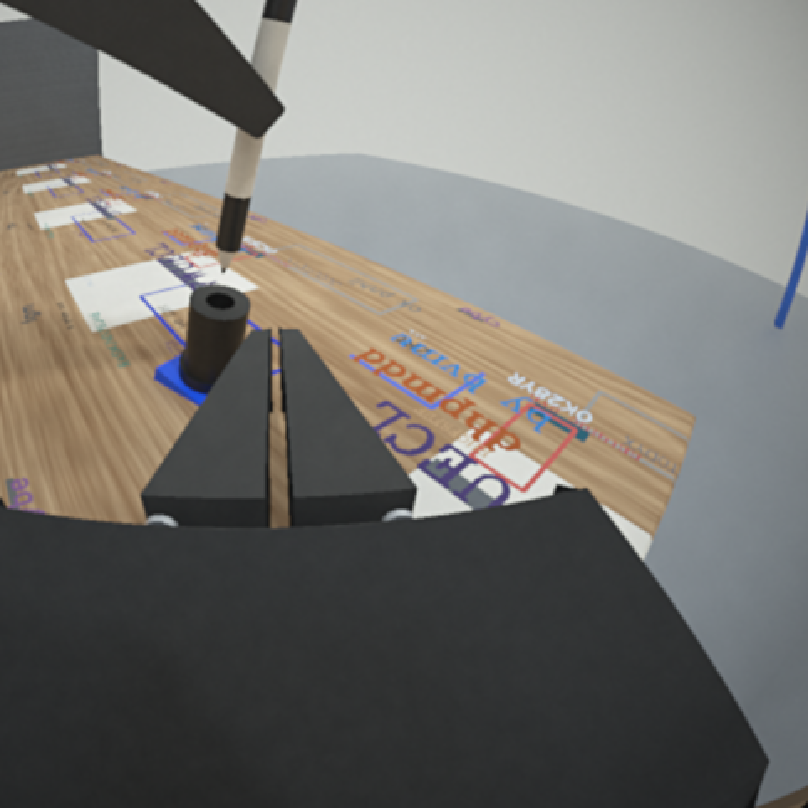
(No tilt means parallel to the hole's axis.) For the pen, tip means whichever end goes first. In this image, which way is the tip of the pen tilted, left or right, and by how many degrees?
Left, 2 degrees
